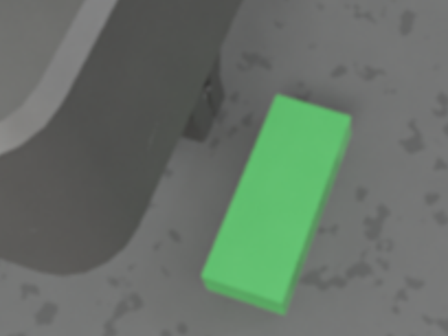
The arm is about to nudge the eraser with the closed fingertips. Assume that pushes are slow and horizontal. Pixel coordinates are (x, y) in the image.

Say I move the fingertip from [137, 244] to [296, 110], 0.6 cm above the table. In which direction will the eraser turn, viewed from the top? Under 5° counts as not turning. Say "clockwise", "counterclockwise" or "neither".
clockwise
